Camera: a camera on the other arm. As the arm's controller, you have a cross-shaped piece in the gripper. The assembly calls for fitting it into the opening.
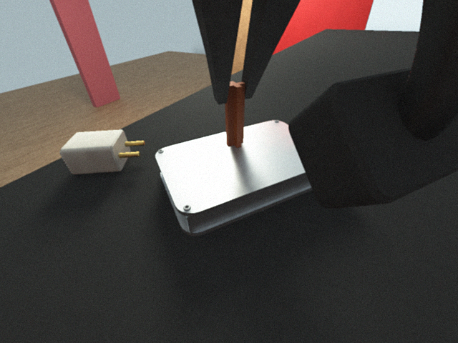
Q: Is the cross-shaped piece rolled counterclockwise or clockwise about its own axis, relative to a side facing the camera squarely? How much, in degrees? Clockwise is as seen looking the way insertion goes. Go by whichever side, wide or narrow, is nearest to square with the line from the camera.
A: 27° counterclockwise

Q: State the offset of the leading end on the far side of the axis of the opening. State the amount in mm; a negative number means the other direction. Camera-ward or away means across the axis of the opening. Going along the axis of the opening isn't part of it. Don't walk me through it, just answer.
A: 0.0

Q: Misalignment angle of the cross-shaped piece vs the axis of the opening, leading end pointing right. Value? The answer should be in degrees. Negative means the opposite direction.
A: 0
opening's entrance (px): (235, 143)
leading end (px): (235, 143)
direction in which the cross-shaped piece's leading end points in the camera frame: [0.02, 0.79, 0.61]
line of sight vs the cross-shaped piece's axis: 59°
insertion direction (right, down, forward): [0.03, 0.79, 0.61]

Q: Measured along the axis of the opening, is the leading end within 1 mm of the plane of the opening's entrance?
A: yes
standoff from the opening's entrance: 0.2 mm
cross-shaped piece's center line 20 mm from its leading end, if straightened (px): (234, 121)
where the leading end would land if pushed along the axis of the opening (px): (235, 143)
